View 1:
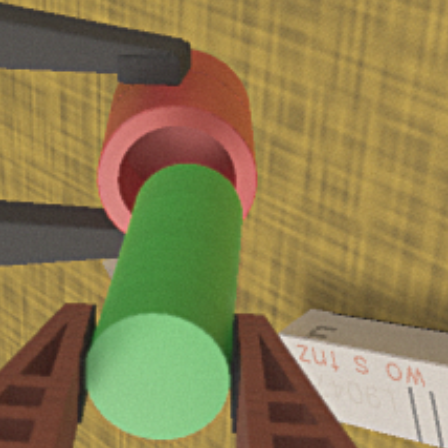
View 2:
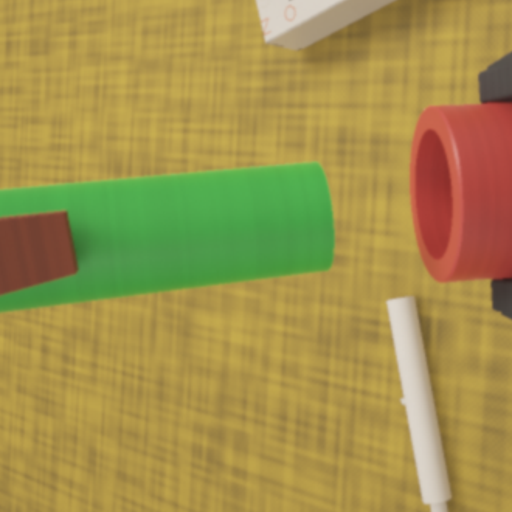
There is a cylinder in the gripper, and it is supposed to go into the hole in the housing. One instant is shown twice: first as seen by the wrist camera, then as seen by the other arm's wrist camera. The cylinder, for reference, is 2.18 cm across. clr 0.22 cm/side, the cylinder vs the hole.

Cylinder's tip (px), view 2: (320, 216)
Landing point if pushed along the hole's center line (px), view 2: (429, 209)

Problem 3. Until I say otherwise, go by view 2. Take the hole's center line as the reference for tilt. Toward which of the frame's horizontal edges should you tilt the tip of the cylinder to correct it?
Toward the bottom edge

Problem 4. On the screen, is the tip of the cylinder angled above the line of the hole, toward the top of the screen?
Yes
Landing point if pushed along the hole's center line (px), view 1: (190, 168)
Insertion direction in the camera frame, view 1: [0.02, -0.38, 0.93]
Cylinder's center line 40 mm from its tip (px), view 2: (108, 239)
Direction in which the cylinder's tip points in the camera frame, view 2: [0.95, -0.09, 0.30]

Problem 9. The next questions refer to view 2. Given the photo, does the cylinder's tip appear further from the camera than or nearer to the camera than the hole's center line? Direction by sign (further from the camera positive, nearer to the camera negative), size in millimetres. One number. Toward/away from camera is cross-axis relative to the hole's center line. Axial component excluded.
3
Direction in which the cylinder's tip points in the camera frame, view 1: [0.09, -0.34, 0.94]
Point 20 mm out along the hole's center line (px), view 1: (174, 222)
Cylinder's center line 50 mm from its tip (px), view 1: (163, 345)

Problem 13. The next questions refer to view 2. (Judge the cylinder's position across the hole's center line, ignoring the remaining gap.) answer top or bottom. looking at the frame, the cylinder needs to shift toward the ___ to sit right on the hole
top

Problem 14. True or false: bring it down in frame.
False
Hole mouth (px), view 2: (432, 194)
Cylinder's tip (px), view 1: (188, 214)
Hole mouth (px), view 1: (177, 181)
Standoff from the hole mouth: 22 mm

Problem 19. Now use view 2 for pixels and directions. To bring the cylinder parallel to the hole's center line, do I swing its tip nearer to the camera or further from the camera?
Nearer

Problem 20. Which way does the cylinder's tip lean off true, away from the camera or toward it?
Away
